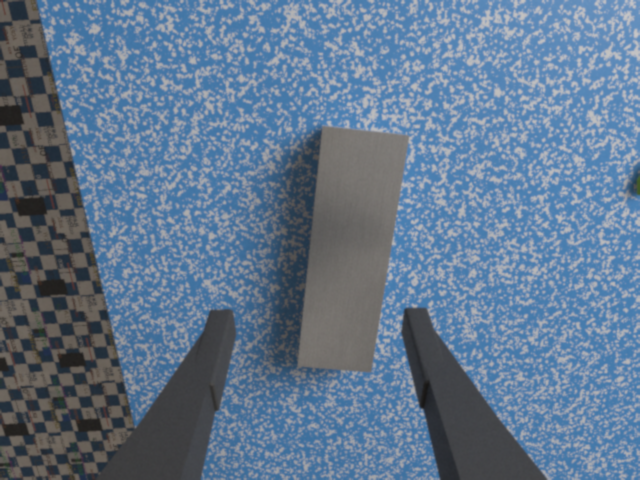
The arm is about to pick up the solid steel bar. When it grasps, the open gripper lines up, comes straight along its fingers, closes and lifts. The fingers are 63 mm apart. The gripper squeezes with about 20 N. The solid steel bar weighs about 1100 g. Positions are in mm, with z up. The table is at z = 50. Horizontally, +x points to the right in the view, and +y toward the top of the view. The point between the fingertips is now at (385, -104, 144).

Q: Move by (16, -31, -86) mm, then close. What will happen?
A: It swings in the fingers, since they grip too far from its center of mass.

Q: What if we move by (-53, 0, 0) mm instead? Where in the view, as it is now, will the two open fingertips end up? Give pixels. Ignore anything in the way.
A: (93, 322) and (261, 320)

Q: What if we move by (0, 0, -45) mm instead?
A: (252, 277) and (383, 276)

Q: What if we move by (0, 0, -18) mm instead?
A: (243, 302) and (393, 300)

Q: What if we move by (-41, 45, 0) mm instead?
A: (108, 203) and (290, 202)
